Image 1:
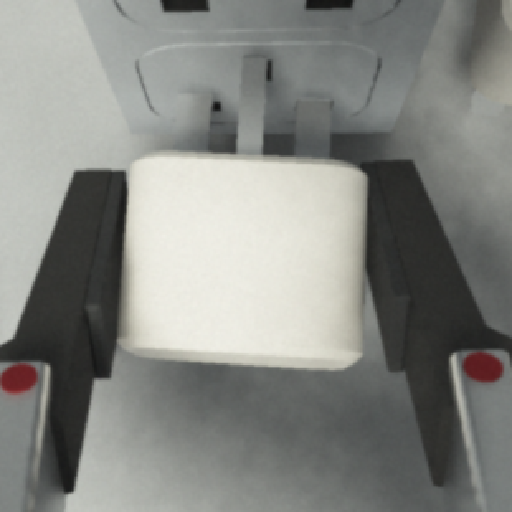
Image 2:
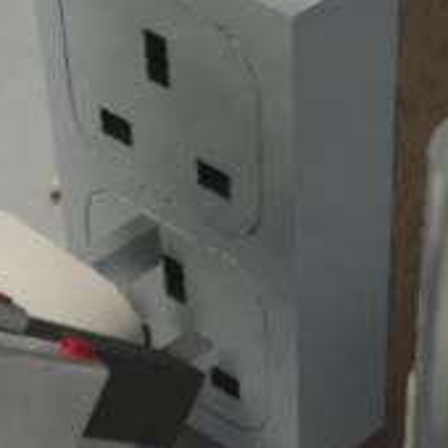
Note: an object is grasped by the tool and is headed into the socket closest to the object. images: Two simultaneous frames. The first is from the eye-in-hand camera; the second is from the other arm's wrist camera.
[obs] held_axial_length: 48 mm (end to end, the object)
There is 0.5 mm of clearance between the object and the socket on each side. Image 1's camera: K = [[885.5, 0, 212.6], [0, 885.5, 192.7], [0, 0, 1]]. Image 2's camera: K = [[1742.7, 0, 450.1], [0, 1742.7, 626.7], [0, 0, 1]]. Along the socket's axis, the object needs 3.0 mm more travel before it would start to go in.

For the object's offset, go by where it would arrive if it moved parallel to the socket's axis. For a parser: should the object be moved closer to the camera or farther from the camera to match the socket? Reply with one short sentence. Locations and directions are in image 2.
It should be moved farther from the camera.
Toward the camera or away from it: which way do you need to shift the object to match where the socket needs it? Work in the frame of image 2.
Away
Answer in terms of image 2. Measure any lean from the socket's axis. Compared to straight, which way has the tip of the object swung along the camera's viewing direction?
Toward the camera
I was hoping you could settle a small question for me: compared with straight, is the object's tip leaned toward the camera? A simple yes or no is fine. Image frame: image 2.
Yes
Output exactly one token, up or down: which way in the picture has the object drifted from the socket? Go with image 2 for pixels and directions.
up
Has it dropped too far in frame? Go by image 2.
No
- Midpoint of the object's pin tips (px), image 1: (254, 79)
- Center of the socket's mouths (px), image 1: (258, 87)
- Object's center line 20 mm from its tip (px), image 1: (248, 190)
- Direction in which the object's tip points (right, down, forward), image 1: [0.06, -0.97, 0.24]
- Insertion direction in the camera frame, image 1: [0.01, -0.96, 0.28]
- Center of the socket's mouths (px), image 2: (177, 313)
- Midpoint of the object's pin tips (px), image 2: (158, 272)
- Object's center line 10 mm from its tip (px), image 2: (114, 299)
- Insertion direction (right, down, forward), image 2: [0.62, -0.57, 0.55]
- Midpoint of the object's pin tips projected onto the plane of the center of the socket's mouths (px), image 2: (170, 264)
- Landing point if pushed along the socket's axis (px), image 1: (254, 64)
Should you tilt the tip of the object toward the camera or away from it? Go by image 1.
away
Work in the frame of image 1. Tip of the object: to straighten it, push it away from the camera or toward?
Away
